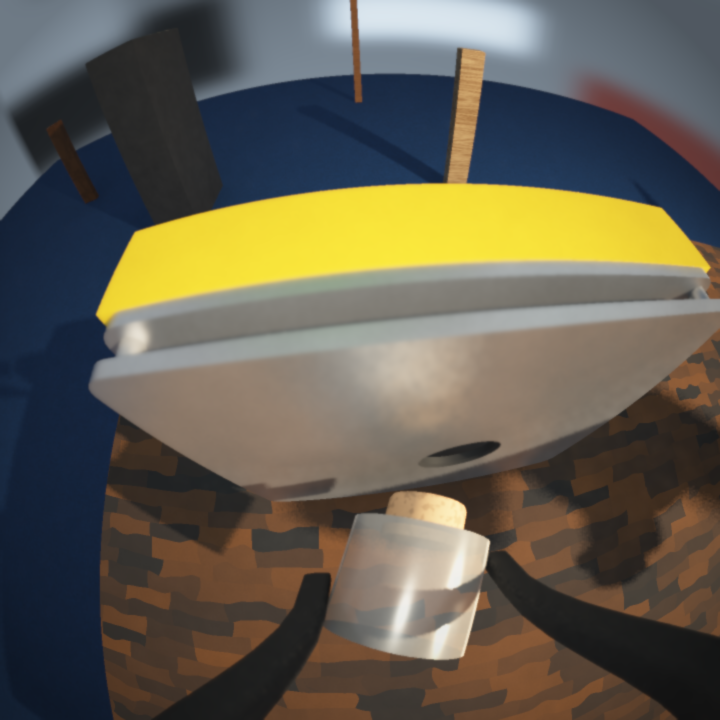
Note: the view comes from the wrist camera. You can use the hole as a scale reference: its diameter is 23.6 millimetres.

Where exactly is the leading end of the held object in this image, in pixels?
[428, 503]

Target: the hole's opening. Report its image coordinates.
[459, 455]

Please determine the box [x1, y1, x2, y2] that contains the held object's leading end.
[392, 491, 464, 513]

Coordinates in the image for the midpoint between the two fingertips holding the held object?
[407, 571]

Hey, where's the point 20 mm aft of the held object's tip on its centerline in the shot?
[412, 568]

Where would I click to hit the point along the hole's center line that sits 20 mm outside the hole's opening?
[472, 520]

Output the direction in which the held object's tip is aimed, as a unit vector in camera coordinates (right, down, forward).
[0.28, -0.77, 0.57]

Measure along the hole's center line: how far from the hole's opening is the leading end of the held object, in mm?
12.2 mm

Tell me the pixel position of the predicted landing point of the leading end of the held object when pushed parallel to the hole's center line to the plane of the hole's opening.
[421, 464]

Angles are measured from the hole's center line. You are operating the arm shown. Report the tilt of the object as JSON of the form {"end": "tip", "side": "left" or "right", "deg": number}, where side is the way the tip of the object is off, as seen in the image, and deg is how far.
{"end": "tip", "side": "right", "deg": 20}

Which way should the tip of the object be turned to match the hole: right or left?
Left

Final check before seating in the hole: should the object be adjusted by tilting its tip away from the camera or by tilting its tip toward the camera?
It should be adjusted by tilting its tip 12° toward the camera.

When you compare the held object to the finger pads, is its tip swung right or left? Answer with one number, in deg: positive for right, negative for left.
+20

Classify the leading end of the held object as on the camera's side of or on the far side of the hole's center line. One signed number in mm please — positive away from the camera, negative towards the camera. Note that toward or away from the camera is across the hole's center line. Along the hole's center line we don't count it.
+1.3
